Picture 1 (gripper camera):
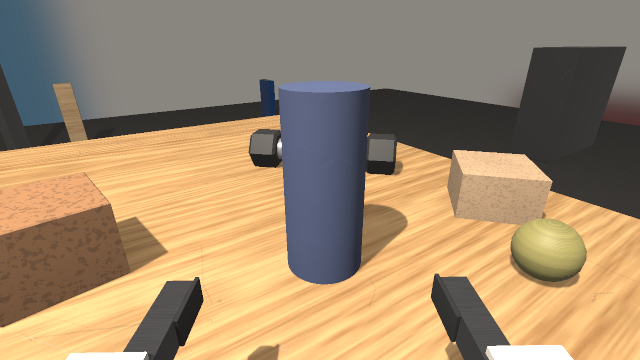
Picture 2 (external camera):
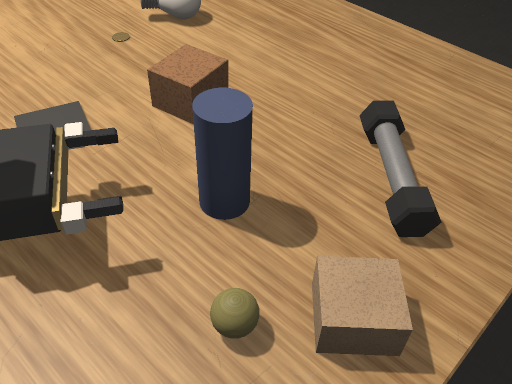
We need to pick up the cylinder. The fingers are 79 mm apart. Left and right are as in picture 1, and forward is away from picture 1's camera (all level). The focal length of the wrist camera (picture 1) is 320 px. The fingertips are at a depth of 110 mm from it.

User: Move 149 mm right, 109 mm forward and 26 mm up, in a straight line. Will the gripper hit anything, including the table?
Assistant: No.
